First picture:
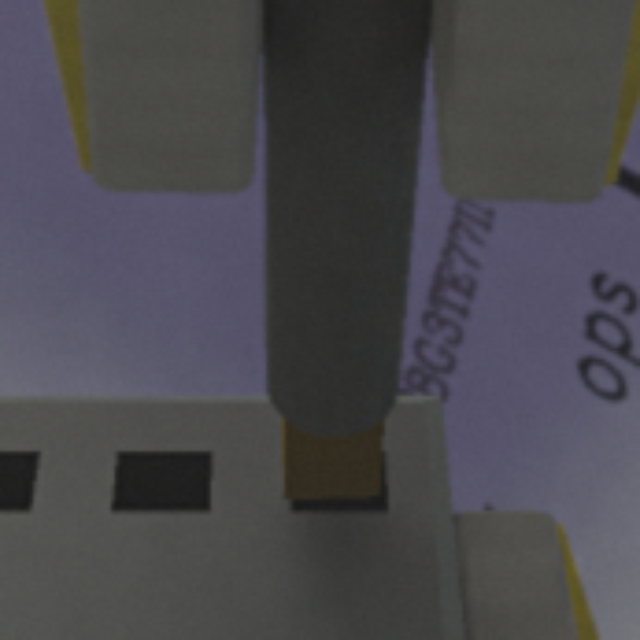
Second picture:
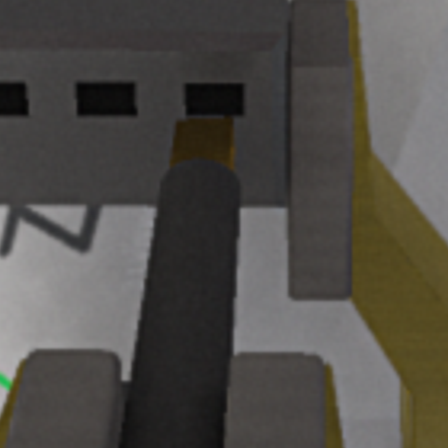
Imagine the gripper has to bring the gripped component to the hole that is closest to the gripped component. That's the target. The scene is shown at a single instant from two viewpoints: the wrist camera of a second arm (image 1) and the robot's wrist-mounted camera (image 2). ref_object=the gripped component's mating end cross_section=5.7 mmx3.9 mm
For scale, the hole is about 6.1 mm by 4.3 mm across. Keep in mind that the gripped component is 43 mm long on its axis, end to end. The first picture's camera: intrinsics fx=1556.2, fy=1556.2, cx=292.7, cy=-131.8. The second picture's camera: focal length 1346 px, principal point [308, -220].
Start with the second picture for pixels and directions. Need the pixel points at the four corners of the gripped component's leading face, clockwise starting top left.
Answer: [175, 118], [233, 116], [236, 148], [179, 150]
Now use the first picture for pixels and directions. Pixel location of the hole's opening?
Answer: [338, 481]
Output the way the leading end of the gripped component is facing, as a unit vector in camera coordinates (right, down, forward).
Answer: [-0.01, 0.84, 0.55]
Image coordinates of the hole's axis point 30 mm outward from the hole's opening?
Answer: [347, 126]
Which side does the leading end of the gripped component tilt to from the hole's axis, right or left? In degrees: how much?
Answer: left, 0.6°
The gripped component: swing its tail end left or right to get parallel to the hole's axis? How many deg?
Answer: left, 0.6°
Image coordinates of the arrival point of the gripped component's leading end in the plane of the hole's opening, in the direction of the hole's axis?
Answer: [328, 503]
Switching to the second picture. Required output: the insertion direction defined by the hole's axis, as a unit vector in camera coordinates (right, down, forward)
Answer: [0.01, -0.41, 0.91]
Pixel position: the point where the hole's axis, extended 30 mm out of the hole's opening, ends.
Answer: [187, 333]
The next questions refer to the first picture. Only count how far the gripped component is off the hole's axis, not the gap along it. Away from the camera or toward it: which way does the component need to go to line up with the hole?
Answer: away
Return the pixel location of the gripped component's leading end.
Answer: [329, 470]
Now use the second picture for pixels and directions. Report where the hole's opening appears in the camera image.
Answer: [214, 100]
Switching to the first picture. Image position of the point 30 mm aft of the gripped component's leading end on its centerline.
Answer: [343, 95]
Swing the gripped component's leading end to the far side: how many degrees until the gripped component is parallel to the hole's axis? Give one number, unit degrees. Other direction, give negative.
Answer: 0.5
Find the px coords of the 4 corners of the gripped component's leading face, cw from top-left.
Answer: [280, 445], [373, 441], [379, 497], [283, 501]
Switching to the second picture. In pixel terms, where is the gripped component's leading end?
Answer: [206, 133]
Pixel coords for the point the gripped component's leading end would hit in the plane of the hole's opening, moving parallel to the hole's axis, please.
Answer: [208, 112]
